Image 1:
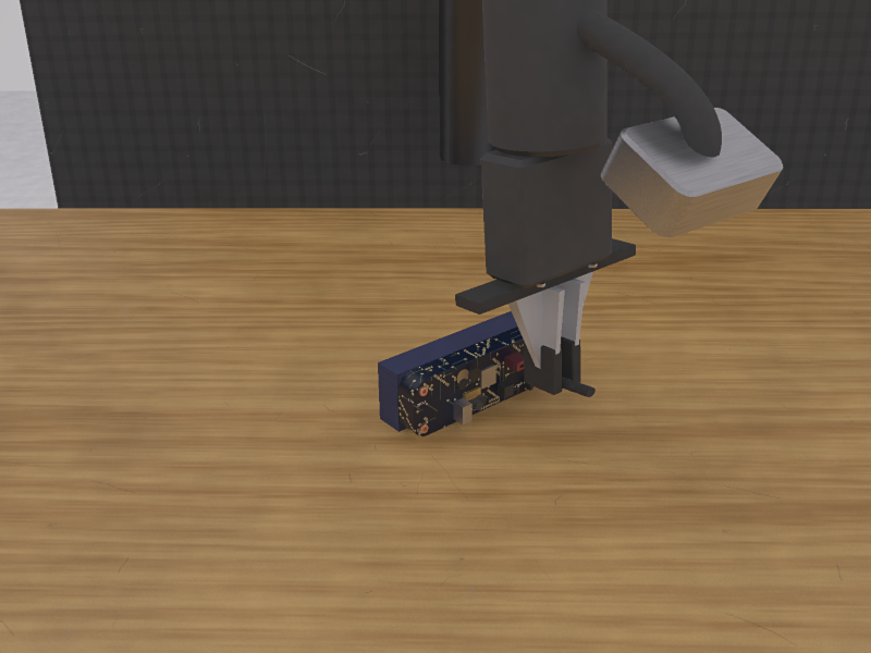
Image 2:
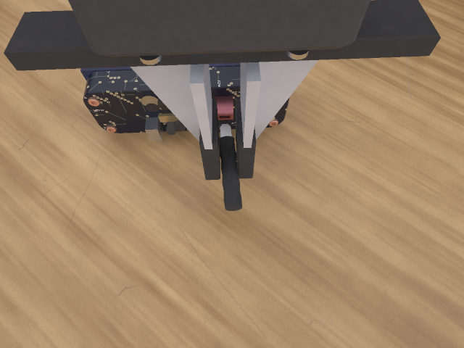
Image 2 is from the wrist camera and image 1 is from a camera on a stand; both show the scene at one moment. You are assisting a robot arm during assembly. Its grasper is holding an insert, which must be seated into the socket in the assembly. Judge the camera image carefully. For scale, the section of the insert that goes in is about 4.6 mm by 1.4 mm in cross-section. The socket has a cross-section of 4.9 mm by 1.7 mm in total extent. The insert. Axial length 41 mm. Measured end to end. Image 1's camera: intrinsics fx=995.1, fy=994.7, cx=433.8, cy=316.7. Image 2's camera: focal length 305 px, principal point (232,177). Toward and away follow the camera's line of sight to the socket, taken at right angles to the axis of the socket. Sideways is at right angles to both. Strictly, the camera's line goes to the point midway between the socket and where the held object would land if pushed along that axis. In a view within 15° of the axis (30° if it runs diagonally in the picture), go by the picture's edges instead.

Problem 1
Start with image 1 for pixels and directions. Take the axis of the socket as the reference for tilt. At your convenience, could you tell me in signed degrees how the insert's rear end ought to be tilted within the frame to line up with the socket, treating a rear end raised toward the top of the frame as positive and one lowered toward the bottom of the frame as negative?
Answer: -7.0°
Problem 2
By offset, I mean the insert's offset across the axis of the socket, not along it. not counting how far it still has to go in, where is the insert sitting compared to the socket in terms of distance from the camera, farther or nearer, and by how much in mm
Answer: farther, 1 mm
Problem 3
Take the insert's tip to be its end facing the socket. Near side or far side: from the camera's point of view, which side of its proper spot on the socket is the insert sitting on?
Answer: Far side
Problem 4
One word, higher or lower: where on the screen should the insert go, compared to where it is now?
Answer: higher
